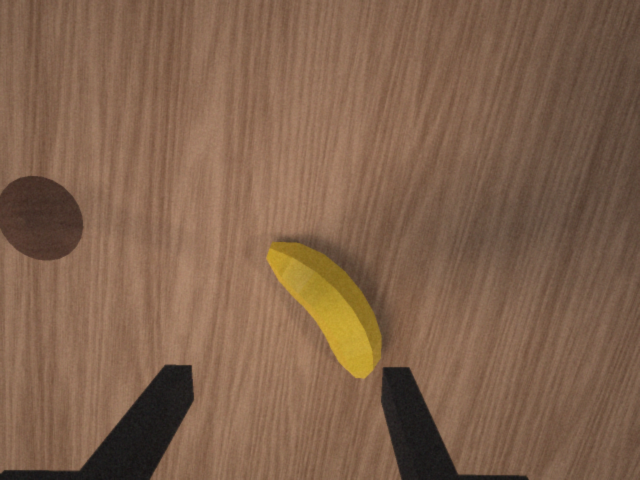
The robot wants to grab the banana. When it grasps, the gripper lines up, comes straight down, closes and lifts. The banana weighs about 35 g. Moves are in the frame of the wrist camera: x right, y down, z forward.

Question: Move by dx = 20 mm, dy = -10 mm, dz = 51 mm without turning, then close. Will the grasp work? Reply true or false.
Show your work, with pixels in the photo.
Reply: Open fingertips: [276, 315] and [404, 316]
Their height above the table: 27 mm
Way in: clear.
Between the pads: nothing. They close 2 mm short of it.
Answer: false
